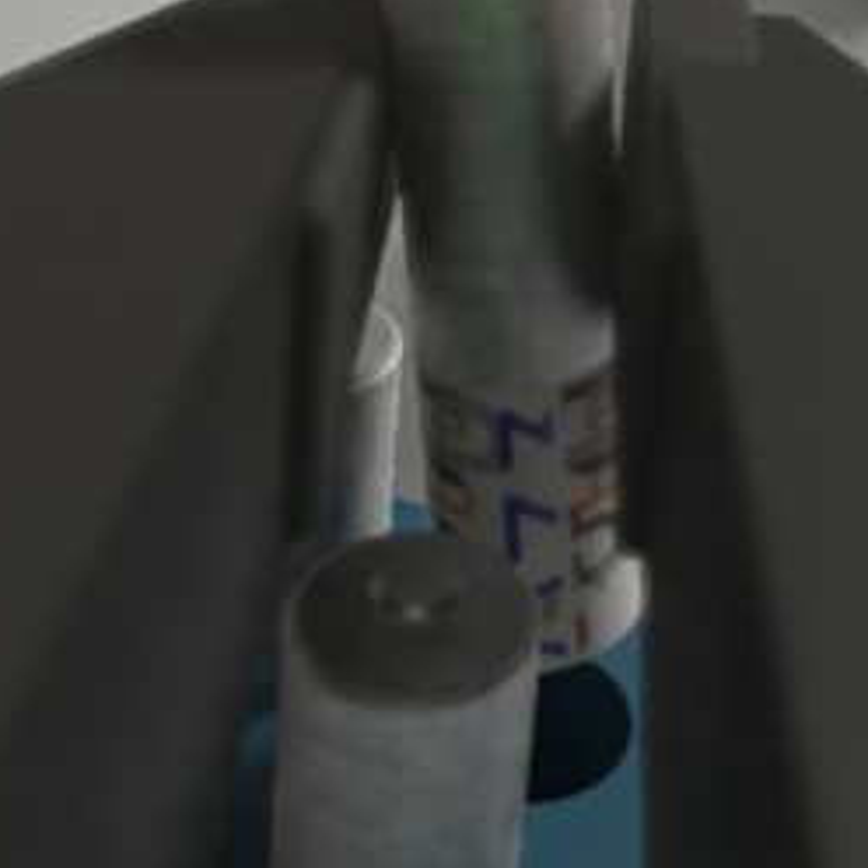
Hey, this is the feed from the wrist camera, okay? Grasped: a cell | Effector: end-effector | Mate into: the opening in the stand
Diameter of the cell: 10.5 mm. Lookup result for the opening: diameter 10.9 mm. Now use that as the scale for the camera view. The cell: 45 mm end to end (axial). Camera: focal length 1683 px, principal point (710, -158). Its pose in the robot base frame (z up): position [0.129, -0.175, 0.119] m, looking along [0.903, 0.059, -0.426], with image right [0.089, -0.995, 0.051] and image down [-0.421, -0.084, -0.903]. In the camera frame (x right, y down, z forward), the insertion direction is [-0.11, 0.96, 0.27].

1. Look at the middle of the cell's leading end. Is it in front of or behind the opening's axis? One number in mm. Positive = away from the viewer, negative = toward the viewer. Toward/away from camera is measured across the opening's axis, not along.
-0.1
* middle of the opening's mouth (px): (529, 719)
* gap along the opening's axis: 6.9 mm
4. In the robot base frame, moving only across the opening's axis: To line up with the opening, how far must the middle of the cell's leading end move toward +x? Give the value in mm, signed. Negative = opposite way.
0.1
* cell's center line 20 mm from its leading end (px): (513, 244)
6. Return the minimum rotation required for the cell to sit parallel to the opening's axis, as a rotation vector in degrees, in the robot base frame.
[9, -4, -2]
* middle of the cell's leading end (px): (540, 609)
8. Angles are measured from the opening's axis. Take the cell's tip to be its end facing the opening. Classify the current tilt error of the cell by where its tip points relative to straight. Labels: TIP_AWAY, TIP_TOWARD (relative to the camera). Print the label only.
TIP_TOWARD
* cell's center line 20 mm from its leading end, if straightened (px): (574, 261)
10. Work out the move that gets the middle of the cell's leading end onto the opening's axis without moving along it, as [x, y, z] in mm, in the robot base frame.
[0.1, 0.0, 0.0]
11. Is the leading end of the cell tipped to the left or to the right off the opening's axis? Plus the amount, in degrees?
9 degrees right
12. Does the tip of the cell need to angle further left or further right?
Further left
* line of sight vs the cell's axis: 55 degrees
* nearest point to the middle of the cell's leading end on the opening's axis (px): (540, 608)
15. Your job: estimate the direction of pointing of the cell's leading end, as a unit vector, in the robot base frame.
[-0.24, -0.11, -0.96]
